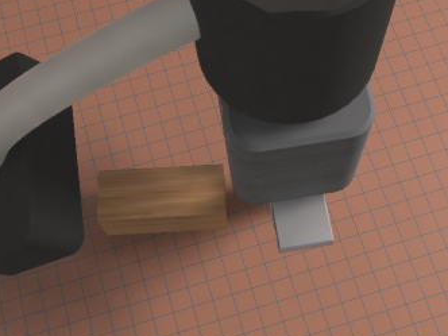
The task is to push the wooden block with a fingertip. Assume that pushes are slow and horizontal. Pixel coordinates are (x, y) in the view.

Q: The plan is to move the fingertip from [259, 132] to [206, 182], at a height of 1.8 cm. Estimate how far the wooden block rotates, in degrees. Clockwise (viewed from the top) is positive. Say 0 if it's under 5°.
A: 27
